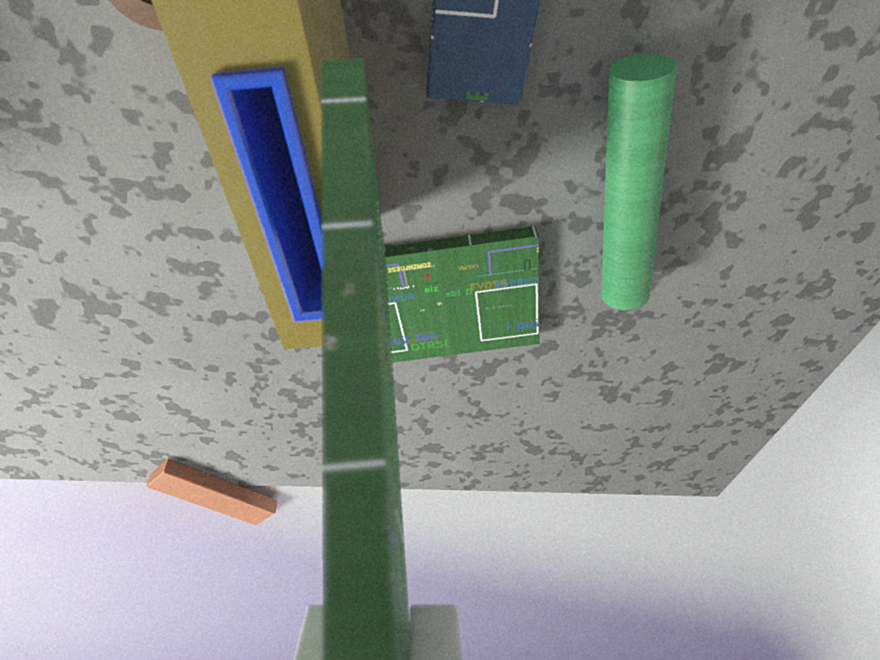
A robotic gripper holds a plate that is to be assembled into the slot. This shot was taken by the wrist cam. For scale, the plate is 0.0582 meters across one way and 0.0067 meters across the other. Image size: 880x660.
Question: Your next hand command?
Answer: Swing the plate's rear end 7 degrees left and 15 degrees closer to the camera, pivoting on its leading end. Twist it 4 degrees counterclockwise, as seen from its rear end. Shift the plate 13.9 mm left and 17.7 mm farther from the camera. Then slide it straight in.
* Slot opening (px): (289, 218)
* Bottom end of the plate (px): (360, 185)
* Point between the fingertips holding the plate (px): (384, 619)
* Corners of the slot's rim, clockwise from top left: (229, 91), (271, 87), (332, 311), (302, 314)
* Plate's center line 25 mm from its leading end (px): (365, 286)
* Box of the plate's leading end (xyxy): [321, 57, 386, 267]
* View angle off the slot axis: 35 degrees
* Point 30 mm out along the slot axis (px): (269, 305)
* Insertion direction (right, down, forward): [-0.05, -0.71, 0.70]
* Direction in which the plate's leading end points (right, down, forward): [-0.10, -0.88, 0.47]
